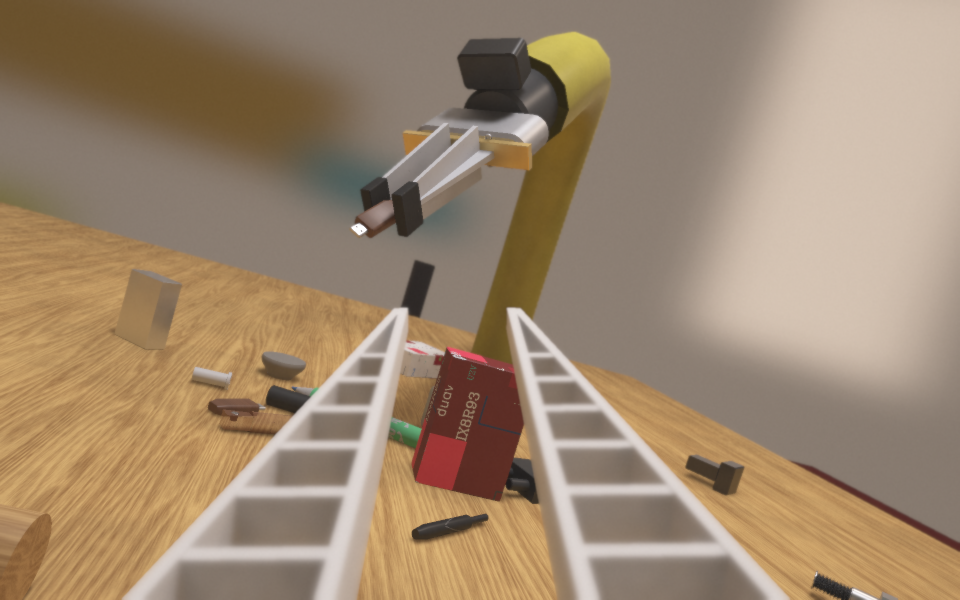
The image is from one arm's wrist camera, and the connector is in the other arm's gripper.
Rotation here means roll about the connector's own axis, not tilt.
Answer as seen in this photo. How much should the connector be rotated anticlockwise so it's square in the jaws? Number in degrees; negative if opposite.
29
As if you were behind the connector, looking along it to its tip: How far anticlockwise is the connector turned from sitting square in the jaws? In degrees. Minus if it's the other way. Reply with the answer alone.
29
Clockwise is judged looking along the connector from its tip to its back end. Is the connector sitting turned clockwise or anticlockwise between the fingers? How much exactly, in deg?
Clockwise, 29 degrees
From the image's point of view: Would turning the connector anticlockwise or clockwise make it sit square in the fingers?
Anticlockwise
